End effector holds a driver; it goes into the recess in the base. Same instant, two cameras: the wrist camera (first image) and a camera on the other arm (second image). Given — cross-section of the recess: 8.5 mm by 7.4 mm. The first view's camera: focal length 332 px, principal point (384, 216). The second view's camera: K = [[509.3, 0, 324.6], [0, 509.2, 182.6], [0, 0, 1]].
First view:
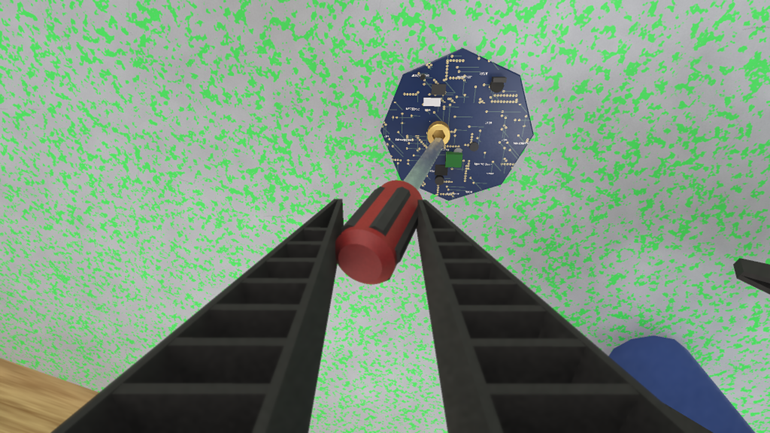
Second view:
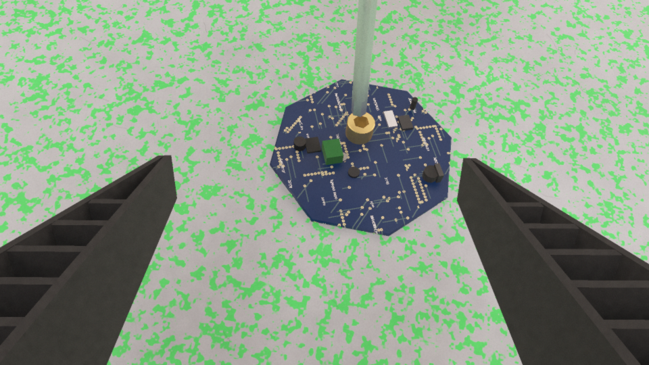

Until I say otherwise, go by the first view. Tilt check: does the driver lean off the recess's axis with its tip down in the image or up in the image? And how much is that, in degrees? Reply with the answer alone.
up, 1 deg
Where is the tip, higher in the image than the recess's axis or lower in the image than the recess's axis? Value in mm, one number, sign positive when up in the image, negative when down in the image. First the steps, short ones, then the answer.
Tip at (438, 143), recess at (438, 135)
Gap along the axis ≈ 8.1 mm
Pushed straight in, it lands at (438, 139)
Its miss has a component of 3.8 px down in the image
Scale that way ≈ 1.57 px/mm
Offset = 3.8 / 1.57 = 2.4 mm
=> -2.4
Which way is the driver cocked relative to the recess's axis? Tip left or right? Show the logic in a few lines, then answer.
Tip at (438, 143)
50 mm back along its center line: (420, 170)
If it were straight, that would be at (439, 171)
The difference has a component of 18.9 px left
At about 2.07 px/mm, that's 18.9 / 2.07 = 9.1 mm
Its rear end leans asin(9.1 / 50) = 10° that way, so its tip points right
=> right
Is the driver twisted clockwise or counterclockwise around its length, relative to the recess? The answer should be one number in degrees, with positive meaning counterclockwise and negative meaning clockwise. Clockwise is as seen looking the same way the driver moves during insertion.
-1
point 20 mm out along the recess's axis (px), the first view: (439, 144)
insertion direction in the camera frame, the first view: [0.13, -0.46, 0.88]
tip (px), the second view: (358, 112)
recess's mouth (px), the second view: (361, 121)
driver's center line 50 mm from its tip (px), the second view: (365, 24)
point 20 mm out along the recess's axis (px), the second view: (366, 96)
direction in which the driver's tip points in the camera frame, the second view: [-0.01, 0.64, 0.76]
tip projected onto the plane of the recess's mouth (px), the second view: (356, 122)
